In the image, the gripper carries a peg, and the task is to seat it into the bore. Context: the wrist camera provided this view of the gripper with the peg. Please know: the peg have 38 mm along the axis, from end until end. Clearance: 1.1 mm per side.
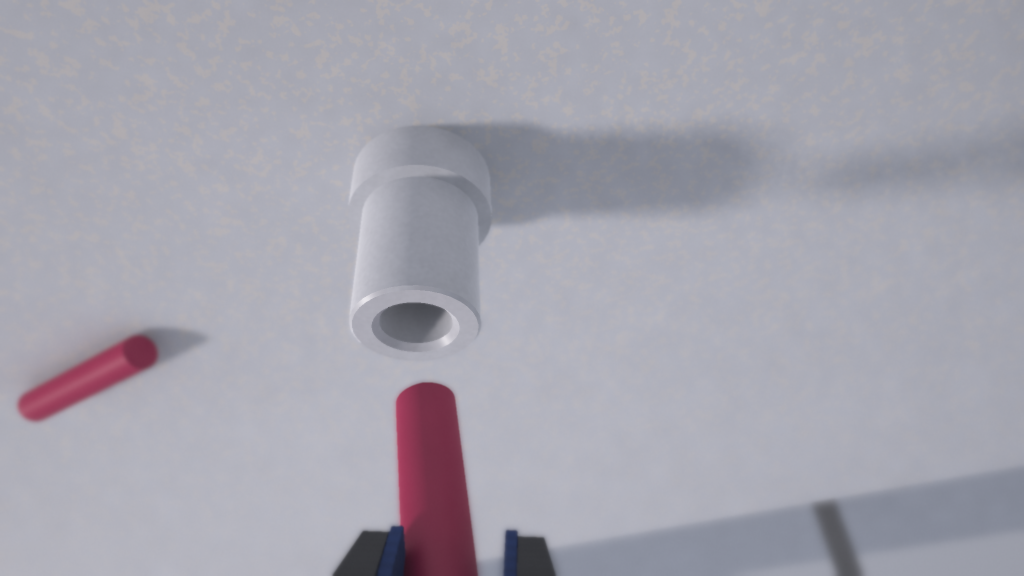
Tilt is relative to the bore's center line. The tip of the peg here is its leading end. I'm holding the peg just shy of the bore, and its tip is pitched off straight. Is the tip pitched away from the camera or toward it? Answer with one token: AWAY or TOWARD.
AWAY
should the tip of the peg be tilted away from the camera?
no
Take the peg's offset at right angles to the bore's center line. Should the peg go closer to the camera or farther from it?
Closer
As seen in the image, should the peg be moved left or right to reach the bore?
Left
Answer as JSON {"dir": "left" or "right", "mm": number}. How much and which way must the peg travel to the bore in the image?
{"dir": "left", "mm": 1}
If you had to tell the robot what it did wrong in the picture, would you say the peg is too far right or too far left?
I'd say it's too far right.
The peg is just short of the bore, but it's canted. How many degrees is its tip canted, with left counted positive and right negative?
+4.9°
